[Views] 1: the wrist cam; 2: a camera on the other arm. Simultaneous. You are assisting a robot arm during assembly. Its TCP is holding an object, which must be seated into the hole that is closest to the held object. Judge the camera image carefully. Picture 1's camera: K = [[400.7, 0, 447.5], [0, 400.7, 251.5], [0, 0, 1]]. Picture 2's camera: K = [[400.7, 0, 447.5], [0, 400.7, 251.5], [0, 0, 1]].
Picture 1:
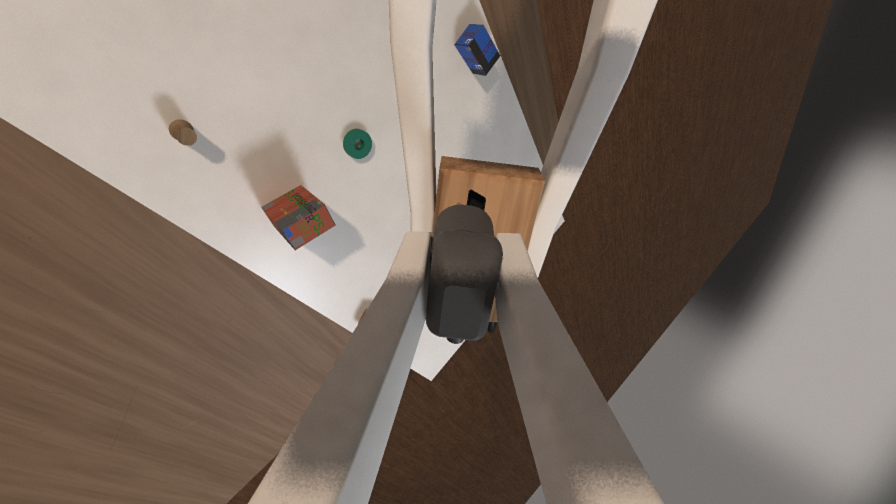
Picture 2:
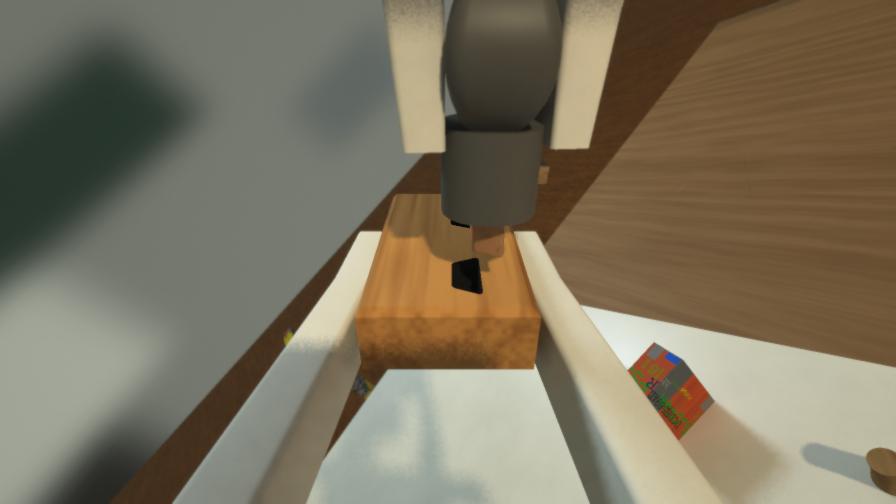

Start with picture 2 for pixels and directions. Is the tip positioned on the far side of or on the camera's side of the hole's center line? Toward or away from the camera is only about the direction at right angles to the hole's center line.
Far side
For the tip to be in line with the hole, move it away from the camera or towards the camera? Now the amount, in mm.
2.0 mm towards
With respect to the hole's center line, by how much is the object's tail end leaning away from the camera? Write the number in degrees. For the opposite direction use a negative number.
0
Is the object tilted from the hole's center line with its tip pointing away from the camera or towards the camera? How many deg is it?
0°
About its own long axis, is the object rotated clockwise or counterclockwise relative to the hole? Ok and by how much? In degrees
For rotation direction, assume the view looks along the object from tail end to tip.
0°
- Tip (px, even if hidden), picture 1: x=463, y=222
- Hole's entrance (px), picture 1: x=475, y=210
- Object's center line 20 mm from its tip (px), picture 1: x=462, y=251
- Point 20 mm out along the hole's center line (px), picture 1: x=476, y=235
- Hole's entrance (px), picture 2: x=466, y=274
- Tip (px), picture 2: x=484, y=241
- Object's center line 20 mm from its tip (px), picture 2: x=489, y=152
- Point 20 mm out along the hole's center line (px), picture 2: x=468, y=192
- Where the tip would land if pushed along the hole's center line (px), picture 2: x=483, y=270
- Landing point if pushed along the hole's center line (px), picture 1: x=463, y=212
